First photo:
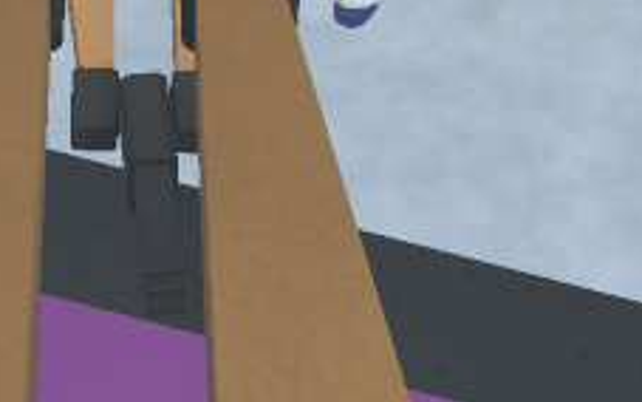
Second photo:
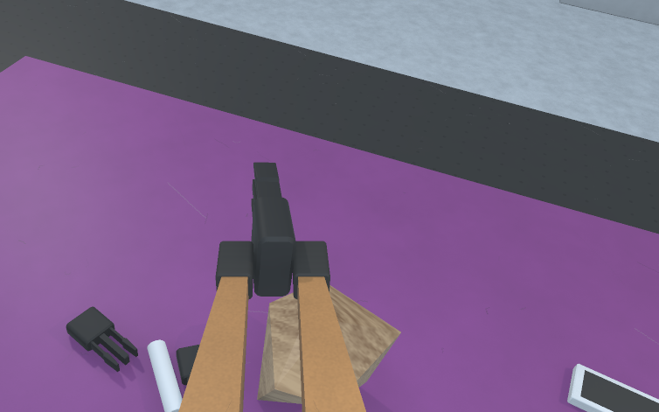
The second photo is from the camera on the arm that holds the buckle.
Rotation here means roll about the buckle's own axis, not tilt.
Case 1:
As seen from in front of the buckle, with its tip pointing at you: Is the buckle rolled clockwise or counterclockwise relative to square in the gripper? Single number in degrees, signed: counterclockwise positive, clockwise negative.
4.6

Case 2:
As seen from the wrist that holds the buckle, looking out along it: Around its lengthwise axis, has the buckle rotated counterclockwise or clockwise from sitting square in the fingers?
clockwise

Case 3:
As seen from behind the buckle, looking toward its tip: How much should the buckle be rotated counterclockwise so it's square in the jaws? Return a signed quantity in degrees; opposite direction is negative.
4.6
